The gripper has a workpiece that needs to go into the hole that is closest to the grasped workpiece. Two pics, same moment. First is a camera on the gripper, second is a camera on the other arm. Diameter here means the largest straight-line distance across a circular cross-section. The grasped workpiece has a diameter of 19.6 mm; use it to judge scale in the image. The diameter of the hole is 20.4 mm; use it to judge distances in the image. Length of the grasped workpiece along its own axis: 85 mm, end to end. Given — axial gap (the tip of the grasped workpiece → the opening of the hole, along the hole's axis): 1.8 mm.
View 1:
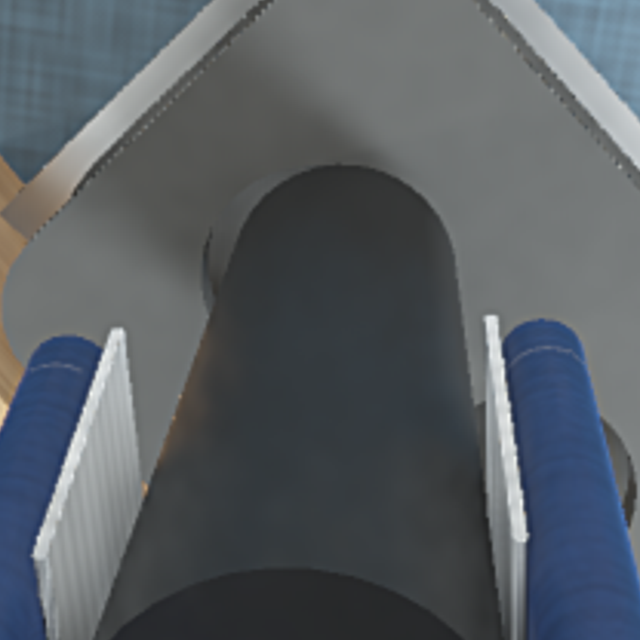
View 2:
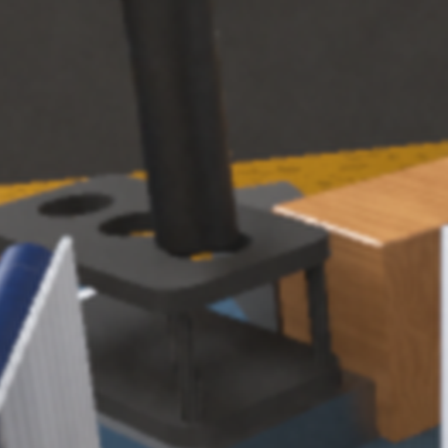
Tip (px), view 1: (344, 276)
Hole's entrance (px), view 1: (316, 280)
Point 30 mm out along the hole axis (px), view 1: (299, 385)
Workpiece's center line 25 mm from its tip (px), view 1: (335, 361)
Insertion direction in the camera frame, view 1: [-0.02, -0.38, 0.92]
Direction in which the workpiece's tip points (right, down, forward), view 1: [-0.02, -0.38, 0.92]
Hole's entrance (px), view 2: (209, 244)
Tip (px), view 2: (197, 238)
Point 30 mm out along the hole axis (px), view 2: (193, 116)
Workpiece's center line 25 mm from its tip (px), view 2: (183, 132)
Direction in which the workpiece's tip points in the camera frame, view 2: [0.07, 0.91, 0.41]
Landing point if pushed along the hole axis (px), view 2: (198, 246)
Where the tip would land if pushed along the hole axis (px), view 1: (344, 271)

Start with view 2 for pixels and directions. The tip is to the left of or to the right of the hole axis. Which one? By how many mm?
3 mm left

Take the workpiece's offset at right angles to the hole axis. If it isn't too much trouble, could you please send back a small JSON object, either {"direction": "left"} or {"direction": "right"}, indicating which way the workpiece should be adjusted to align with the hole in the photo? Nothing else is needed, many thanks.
{"direction": "right"}

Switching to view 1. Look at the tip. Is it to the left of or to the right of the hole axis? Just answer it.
Right

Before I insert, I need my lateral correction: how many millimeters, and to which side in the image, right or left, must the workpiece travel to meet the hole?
2 mm, left
